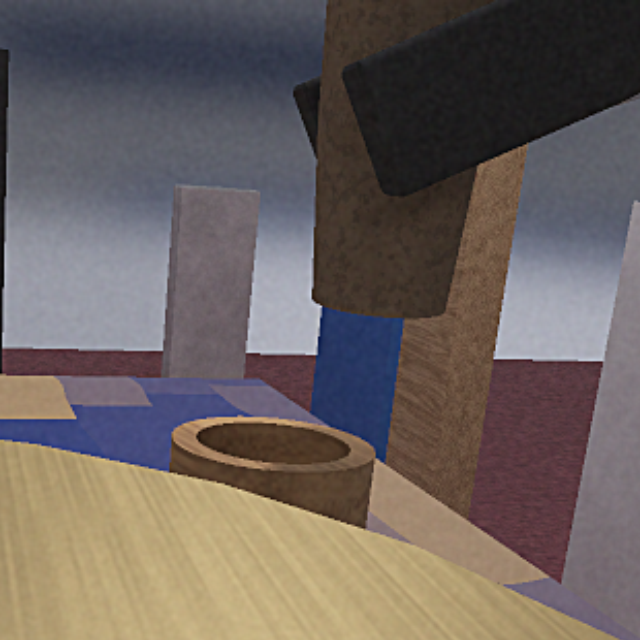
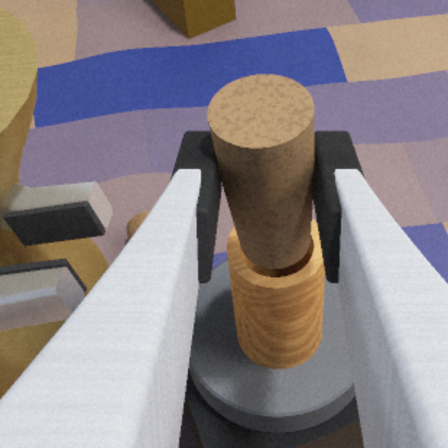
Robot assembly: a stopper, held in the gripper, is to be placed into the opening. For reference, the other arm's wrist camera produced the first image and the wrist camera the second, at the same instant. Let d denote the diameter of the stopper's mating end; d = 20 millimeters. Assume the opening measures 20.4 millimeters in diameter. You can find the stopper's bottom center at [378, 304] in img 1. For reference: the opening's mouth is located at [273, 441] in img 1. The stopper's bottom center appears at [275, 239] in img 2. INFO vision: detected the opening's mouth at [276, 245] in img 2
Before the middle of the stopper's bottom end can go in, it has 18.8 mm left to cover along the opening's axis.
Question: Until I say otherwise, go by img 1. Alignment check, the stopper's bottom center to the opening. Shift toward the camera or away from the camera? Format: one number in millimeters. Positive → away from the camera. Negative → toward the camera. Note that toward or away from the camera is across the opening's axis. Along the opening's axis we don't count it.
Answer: -2.7

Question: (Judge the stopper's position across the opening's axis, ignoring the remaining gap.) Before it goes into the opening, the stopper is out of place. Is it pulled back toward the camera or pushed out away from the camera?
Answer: Pushed out

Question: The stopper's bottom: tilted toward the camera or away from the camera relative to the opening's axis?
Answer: Away

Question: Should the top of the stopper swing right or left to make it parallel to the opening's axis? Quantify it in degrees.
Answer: 0°

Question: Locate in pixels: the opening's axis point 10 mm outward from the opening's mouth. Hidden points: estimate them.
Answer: [280, 367]

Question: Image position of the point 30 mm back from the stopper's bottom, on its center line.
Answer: [410, 52]

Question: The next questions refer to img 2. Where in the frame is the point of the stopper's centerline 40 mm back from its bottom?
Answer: [261, 120]

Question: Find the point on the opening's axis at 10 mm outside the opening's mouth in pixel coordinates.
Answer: [275, 222]

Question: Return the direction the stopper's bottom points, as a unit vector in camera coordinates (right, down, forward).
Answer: [0.08, 0.68, 0.73]

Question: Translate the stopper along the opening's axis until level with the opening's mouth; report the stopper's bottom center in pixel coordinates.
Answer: [277, 282]

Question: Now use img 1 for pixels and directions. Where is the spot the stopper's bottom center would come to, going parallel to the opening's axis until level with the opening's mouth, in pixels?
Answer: [360, 446]

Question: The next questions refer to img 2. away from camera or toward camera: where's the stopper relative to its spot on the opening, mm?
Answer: toward camera, 11.8 mm

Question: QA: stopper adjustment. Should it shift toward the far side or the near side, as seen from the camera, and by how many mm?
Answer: Far side, 11.8 mm
